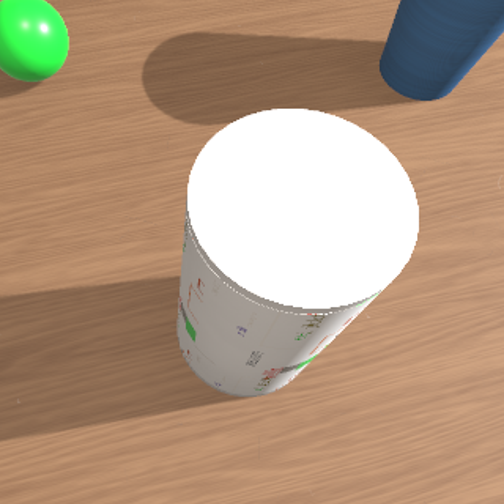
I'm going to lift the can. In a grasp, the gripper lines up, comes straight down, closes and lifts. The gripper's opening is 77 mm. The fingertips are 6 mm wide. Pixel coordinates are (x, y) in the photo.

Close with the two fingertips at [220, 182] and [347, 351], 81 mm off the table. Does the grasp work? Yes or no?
Yes
